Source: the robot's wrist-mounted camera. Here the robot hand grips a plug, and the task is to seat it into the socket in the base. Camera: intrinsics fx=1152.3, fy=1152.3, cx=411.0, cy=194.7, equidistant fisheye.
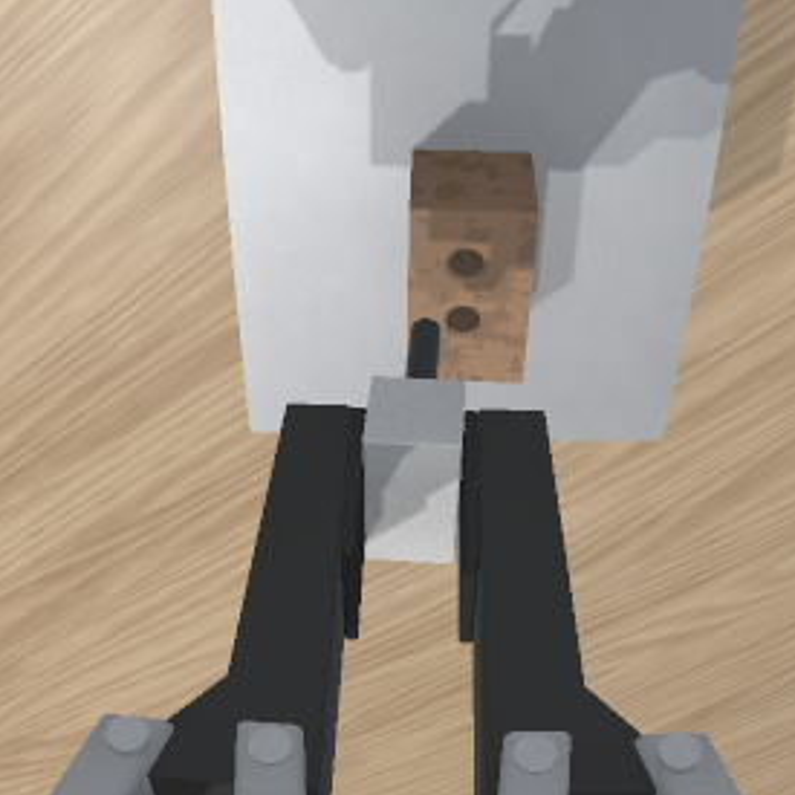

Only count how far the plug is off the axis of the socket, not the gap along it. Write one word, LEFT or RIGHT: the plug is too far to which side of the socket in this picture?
LEFT
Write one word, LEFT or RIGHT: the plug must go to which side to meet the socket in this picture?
RIGHT
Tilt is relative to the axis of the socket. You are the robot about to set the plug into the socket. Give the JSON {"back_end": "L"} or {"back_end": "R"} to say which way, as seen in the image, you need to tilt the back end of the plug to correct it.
{"back_end": "R"}
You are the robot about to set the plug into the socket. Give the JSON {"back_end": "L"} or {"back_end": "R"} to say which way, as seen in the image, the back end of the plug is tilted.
{"back_end": "L"}
